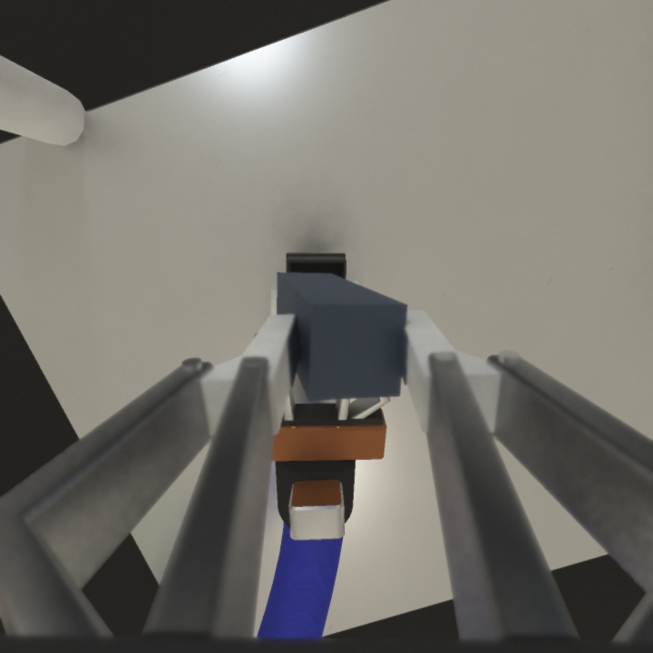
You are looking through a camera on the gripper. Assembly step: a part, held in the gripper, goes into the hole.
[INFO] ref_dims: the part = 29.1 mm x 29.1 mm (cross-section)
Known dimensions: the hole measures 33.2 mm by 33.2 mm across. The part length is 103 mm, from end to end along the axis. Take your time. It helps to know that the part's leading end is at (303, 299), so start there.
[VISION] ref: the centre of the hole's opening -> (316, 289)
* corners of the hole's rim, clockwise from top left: (288, 262), (343, 262), (343, 316), (289, 316)
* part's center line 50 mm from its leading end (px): (322, 318)
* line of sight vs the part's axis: 13°

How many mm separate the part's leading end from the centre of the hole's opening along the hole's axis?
Can't tell exactly when looking along the axis: about 20 to 46 mm. A look from the side would help.
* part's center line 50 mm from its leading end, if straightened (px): (301, 321)
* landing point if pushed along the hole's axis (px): (304, 290)

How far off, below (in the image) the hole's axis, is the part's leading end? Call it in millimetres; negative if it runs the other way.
1

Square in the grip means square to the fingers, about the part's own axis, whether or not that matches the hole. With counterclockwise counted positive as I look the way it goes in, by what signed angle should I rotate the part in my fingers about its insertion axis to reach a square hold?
5°

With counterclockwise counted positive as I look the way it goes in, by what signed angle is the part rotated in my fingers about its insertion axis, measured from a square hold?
-5°

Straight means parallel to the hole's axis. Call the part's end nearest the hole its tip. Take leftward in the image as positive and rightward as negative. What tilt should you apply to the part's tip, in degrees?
-10°

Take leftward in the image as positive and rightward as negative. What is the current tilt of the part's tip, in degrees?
10°

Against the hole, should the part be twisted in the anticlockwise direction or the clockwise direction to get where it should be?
anticlockwise

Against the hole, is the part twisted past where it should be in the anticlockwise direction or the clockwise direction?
clockwise

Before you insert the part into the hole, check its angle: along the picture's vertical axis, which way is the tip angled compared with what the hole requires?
Down

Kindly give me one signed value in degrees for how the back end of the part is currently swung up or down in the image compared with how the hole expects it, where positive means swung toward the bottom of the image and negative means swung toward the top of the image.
-2°
